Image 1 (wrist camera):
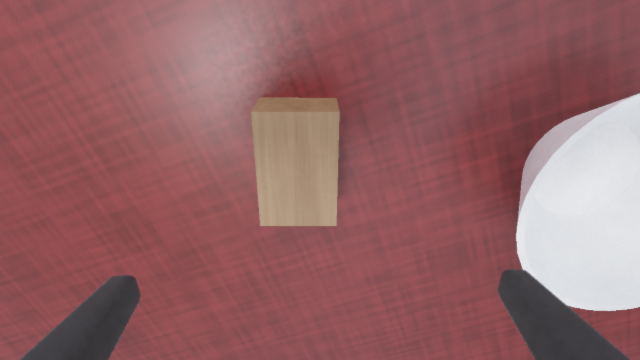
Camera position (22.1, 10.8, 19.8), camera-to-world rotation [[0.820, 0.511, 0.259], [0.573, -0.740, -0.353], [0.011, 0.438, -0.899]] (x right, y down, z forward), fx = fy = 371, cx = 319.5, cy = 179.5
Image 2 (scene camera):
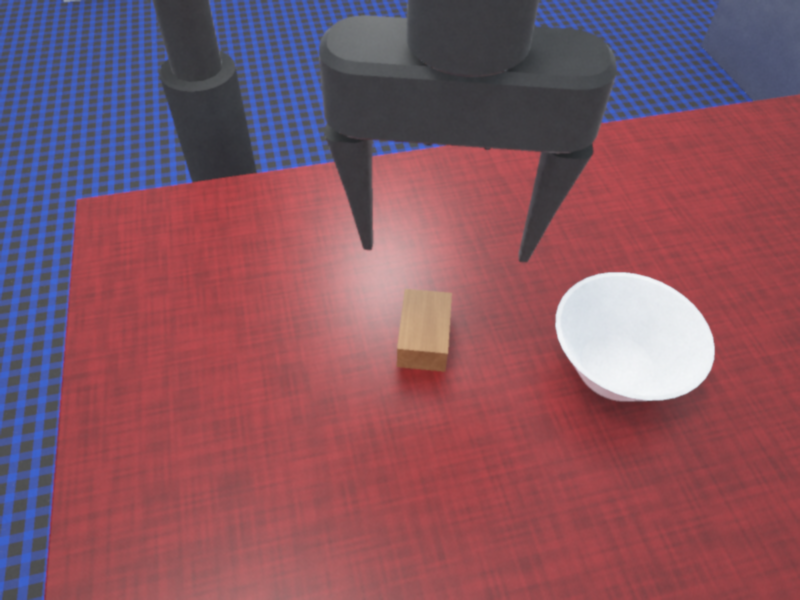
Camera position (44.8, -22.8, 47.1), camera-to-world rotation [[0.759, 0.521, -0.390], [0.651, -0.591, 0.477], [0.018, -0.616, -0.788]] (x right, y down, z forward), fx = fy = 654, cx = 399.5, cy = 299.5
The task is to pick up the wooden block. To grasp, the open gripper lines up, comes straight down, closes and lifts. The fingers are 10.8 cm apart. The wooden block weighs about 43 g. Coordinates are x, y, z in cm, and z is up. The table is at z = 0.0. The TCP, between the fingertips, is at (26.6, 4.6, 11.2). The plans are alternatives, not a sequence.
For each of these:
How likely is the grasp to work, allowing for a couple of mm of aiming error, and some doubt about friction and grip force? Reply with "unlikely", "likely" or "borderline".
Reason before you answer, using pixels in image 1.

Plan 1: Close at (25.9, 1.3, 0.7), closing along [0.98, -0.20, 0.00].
Open fingertips: (202, 125) and (339, 245)
Their height above the table: 0.7 cm
Way in: clear.
The fingers overlap it by 2.1 cm from their tips.
They meet a corner or a slope.
That's too steep for friction to hold.
Answer: unlikely

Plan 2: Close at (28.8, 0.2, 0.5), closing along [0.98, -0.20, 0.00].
Open fingertips: (238, 167) and (363, 275)
Their height above the table: 0.5 cm
Way in: clear.
The fingers overlap it by 2.3 cm from their tips.
They only catch its edge, so the first finger pushes it aside.
Answer: unlikely

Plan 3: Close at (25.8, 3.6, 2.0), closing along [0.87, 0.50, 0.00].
Open fingertips: (190, 160) and (396, 175)
Their height above the table: 2.0 cm
Way in: clear.
The fingers overlap it by 0.8 cm from their tips.
Width at the pads: 4.1 cm
Once gripped, the pads press on it about 5° from head-on.
Weight: about 43 g
Center of mass: (298, 162), 0.1 cm horizontally from the middle of where it's gripped
The pads can hold that.
Answer: likely

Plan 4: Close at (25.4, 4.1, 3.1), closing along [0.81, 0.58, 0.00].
Open fingertips: (181, 168) and (401, 165)
Their height above the table: 3.1 cm
Way in: clear.
Between the pads: nothing. They close 0.4 cm short of it.
Answer: unlikely

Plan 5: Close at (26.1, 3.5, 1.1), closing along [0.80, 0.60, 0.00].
Open fingertips: (200, 169) and (397, 162)
Their height above the table: 1.1 cm
Way in: clear.
The fingers overlap it by 1.7 cm from their tips.
Width at the pads: 4.1 cm
Once gripped, the pads press on it head-on.
Weight: about 43 g
Center of mass: (298, 162), 0.3 cm horizontally from the middle of where it's gripped
The pads can hold that.
Answer: likely
